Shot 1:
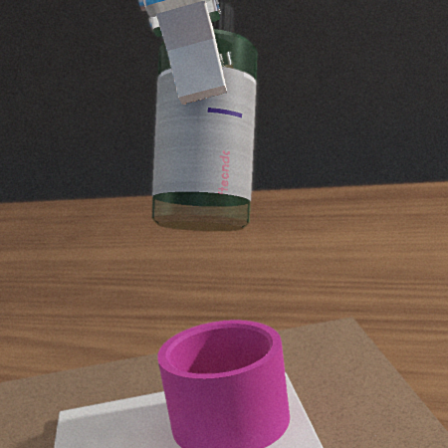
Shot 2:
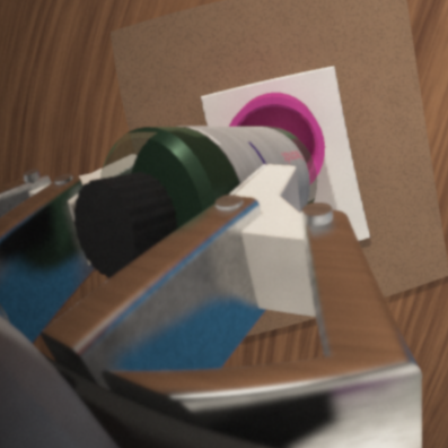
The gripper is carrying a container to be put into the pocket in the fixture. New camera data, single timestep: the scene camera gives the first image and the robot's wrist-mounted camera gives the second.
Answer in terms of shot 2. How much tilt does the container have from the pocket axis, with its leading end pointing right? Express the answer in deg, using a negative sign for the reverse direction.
23
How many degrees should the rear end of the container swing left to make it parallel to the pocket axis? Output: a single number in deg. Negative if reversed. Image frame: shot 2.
-23
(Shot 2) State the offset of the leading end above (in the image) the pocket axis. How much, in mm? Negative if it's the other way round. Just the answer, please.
0
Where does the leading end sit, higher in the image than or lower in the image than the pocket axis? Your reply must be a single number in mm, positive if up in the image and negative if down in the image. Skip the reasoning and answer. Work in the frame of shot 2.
0
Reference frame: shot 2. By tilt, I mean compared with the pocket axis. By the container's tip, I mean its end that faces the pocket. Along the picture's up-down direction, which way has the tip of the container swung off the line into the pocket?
Downward
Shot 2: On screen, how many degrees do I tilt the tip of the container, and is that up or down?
10°, up
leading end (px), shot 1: [200, 226]
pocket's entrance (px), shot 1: [219, 347]
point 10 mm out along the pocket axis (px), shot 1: [215, 322]
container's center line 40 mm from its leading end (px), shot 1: [205, 110]
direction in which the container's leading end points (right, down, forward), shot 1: [-0.05, 1.00, 0.00]
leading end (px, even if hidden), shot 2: [271, 178]
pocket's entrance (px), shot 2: [274, 149]
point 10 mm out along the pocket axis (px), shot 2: [274, 154]
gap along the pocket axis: 46 mm
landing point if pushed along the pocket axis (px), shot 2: [273, 150]
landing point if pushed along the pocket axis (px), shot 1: [218, 346]
